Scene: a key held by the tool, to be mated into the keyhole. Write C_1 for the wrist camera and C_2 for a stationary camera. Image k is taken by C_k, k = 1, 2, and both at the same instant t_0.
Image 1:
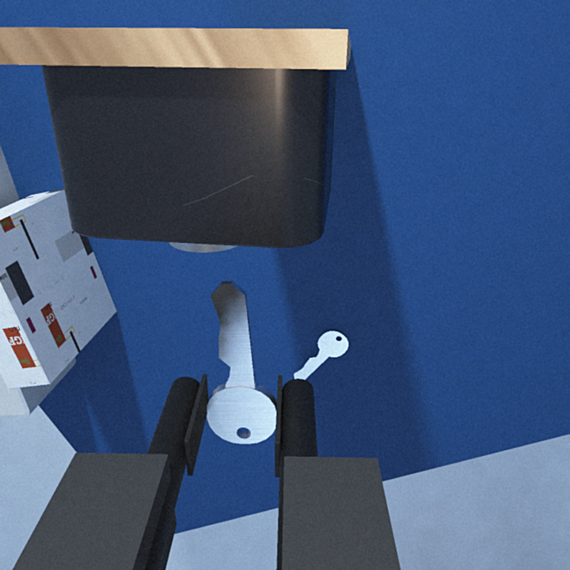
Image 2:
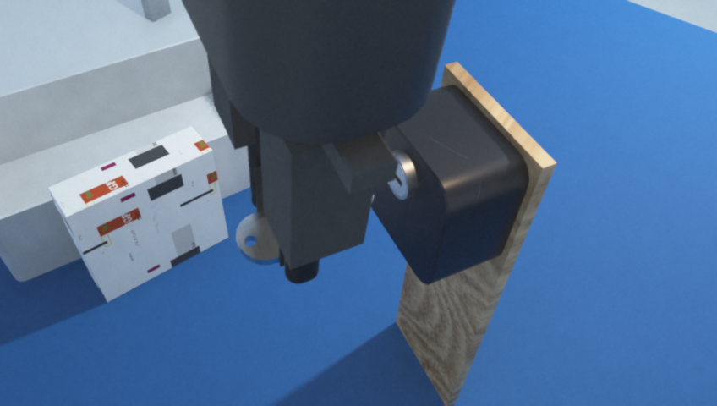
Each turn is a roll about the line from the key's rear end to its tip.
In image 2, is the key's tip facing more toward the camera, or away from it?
away
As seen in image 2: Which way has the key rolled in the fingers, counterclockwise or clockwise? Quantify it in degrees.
counterclockwise, 3°
